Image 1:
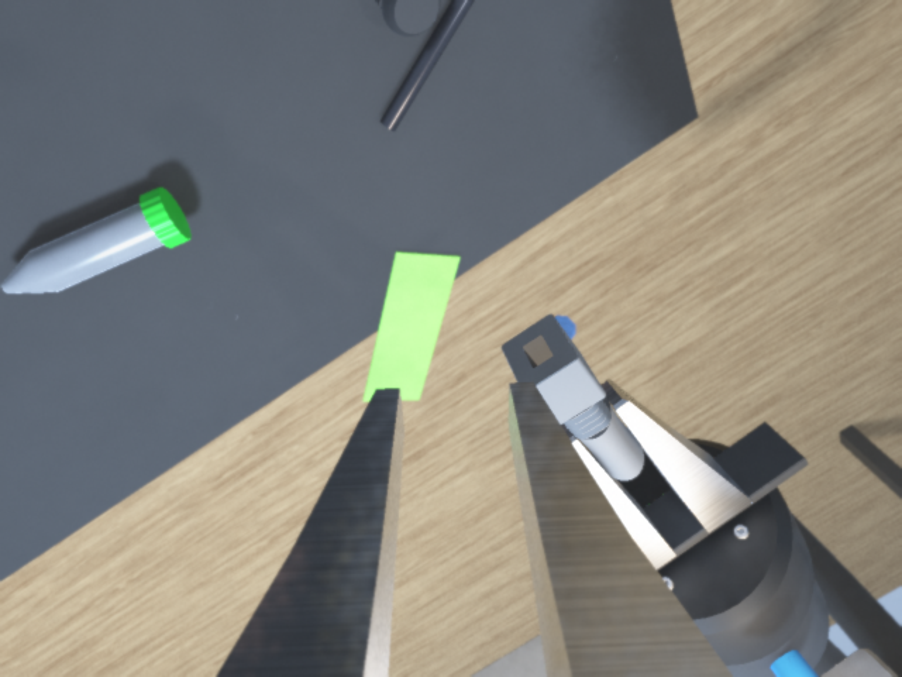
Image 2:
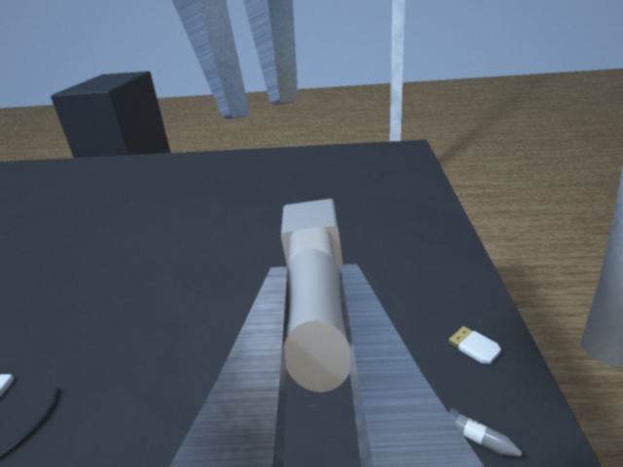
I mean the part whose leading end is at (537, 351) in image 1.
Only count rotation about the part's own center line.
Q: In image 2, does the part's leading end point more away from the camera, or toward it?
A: away

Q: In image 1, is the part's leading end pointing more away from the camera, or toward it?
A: toward

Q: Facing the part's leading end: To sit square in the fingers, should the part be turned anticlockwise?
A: yes
